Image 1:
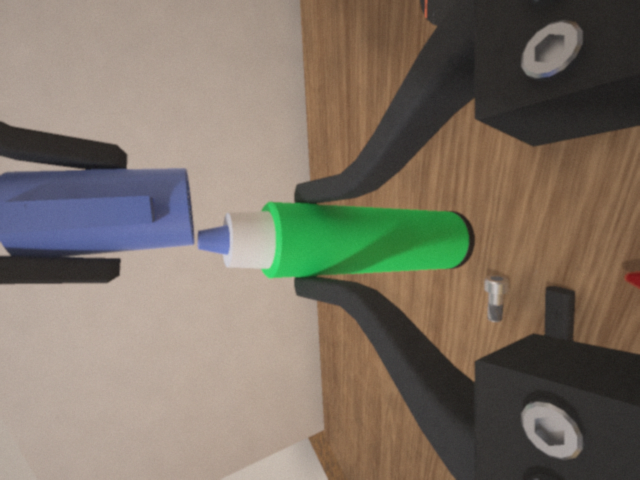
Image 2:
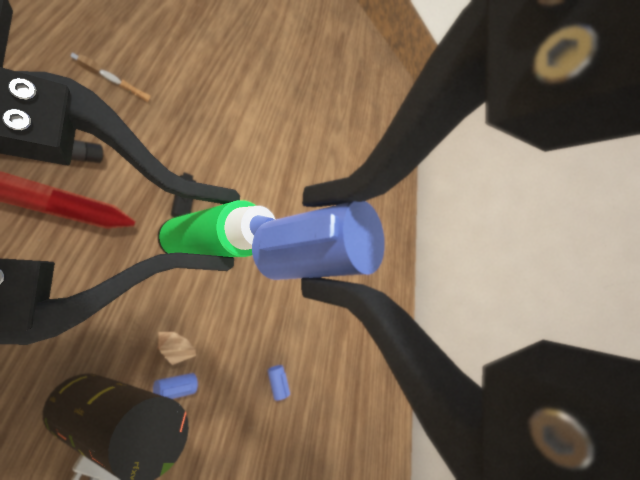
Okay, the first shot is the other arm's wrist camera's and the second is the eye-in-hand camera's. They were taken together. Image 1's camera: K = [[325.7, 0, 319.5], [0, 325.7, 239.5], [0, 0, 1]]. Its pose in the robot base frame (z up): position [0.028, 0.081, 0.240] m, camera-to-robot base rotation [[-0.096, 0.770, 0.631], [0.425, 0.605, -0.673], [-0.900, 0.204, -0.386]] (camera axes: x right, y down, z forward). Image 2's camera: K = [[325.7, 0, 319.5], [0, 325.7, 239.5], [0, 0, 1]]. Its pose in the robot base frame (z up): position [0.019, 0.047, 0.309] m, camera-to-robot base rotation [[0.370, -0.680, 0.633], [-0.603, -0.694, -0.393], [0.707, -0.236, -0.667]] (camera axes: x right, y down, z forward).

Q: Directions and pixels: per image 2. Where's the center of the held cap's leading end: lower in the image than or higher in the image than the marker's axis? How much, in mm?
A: lower, 7 mm

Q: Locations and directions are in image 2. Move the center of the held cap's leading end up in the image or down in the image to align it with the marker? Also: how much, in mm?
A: up, 7 mm

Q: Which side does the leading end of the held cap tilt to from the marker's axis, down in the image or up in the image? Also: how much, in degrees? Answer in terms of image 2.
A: down, 4°

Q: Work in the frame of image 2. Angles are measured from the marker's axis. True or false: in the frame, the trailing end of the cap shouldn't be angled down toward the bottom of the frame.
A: False

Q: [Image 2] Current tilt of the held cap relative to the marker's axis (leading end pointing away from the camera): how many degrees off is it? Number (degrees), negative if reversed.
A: -8

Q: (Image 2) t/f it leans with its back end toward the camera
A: false

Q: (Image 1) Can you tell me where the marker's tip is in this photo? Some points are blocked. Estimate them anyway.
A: [198, 240]

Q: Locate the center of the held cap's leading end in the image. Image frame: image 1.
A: [190, 207]

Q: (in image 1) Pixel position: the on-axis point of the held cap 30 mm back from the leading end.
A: [23, 216]

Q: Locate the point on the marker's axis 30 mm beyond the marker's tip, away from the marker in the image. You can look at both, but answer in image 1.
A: [21, 240]

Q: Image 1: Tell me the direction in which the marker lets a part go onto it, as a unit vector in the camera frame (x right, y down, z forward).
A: [0.89, 0.00, 0.45]

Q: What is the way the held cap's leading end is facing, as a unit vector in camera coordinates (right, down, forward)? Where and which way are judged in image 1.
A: [0.94, -0.09, 0.33]

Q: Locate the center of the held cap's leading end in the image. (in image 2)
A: [275, 250]

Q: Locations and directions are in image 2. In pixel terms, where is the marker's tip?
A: [270, 224]

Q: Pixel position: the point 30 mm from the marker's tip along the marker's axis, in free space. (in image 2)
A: [345, 214]

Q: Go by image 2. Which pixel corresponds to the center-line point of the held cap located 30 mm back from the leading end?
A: [363, 237]

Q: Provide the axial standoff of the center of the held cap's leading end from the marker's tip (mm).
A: 1 mm

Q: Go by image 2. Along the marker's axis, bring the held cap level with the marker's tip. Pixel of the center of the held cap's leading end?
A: [272, 250]

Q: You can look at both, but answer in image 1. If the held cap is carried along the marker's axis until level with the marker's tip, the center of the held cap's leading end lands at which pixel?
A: [197, 207]
